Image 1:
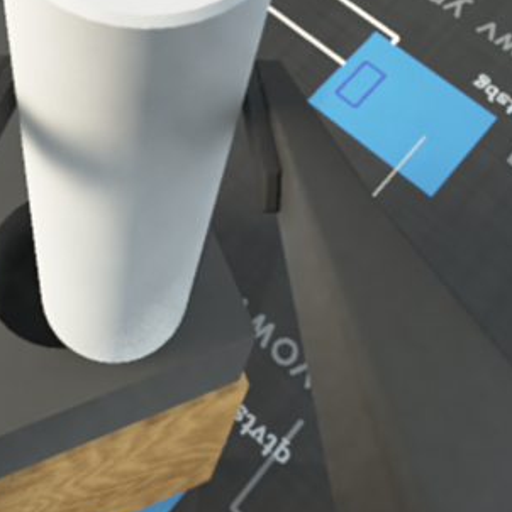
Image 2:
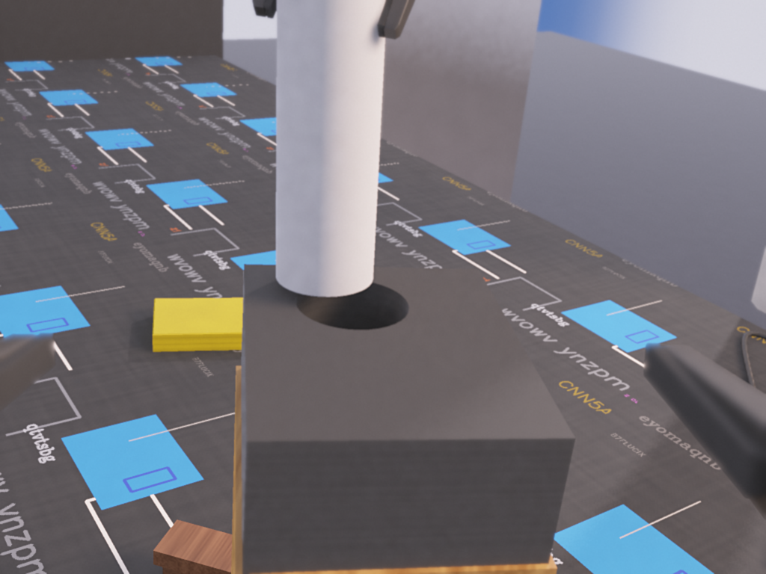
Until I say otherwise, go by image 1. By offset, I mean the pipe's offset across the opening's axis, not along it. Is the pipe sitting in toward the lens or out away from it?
in
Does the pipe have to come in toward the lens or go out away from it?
out
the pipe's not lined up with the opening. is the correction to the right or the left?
to the left
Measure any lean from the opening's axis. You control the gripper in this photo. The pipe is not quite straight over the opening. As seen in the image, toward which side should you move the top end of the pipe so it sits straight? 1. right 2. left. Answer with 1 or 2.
2
